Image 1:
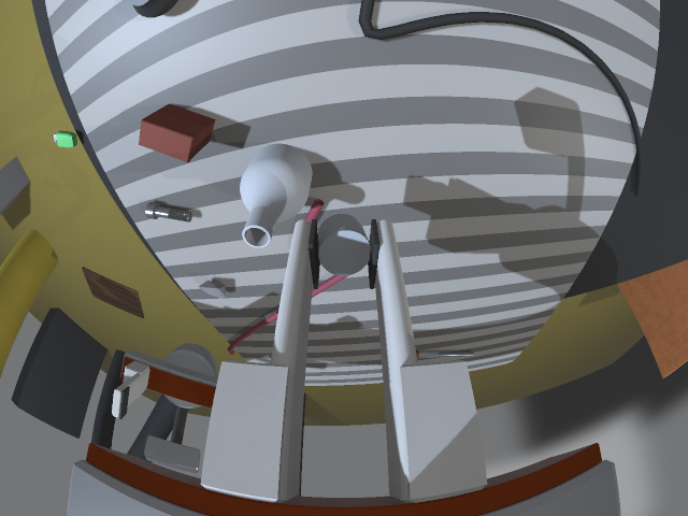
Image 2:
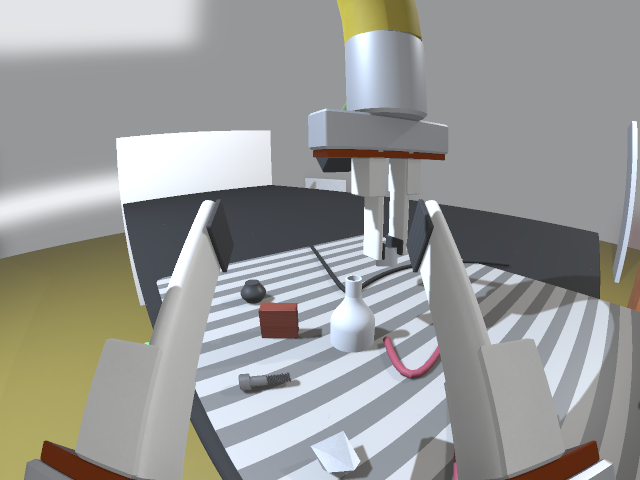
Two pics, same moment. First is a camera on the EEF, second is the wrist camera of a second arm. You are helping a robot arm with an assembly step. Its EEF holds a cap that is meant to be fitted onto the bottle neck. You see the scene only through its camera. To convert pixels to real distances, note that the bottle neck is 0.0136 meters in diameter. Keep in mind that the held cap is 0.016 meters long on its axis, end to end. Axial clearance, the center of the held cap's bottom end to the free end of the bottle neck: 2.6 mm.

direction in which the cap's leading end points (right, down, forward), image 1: [-0.11, -0.52, 0.85]
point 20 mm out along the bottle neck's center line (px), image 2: (354, 255)
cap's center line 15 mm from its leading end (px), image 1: (344, 253)
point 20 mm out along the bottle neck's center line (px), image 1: (245, 270)
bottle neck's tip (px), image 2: (353, 278)
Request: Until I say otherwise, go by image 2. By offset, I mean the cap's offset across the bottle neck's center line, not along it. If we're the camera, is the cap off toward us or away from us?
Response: away from us
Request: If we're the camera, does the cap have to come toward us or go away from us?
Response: toward us
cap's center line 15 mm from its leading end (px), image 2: (386, 249)
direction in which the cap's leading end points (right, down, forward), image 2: [0.03, 1.00, 0.01]
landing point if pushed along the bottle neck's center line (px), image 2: (386, 268)
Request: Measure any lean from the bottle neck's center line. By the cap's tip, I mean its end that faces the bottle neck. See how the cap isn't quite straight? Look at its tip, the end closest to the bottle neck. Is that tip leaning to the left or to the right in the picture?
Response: Right
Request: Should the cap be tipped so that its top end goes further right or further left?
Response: right
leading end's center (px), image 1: (340, 234)
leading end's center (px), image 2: (386, 265)
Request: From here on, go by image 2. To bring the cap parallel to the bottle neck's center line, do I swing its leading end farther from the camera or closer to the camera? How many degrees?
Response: farther, 14 degrees
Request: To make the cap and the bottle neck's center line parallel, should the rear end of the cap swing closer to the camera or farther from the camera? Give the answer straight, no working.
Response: closer
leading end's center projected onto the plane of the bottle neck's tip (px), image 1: (340, 231)
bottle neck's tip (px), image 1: (256, 237)
